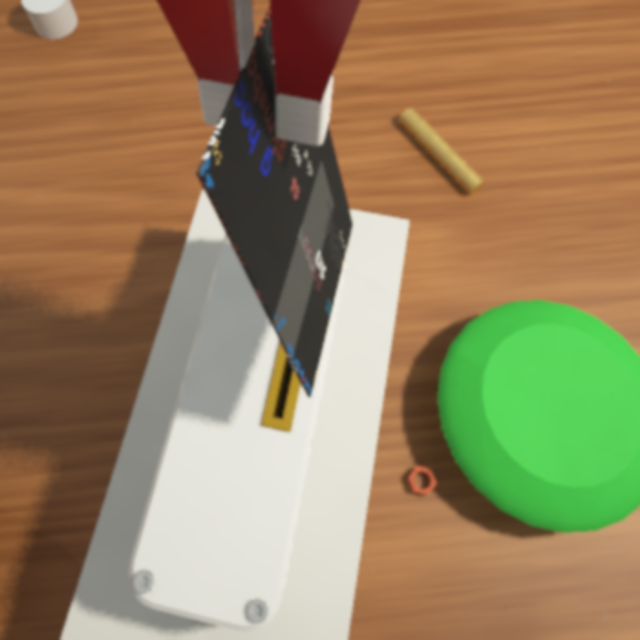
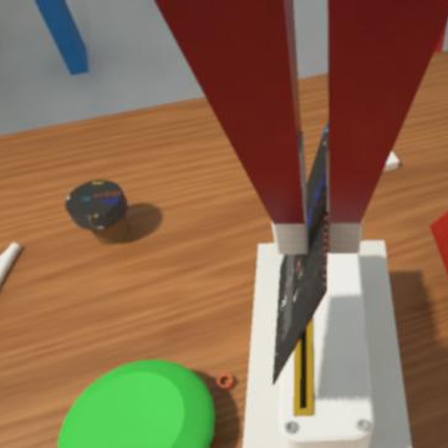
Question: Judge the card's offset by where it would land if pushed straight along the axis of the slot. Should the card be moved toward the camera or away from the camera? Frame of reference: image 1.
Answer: away from the camera

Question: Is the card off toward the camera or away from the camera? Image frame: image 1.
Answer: toward the camera

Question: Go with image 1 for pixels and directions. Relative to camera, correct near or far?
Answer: Far

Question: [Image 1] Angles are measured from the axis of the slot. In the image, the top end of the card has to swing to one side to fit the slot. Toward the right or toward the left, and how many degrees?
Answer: Toward the right, 13.3°

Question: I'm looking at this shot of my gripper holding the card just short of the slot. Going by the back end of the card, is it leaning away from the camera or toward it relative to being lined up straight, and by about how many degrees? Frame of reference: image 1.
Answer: Away from the camera, 10.9°

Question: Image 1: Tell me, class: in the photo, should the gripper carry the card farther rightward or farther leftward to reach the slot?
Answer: It should carry it farther leftward.

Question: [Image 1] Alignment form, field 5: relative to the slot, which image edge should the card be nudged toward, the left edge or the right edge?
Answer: Left edge
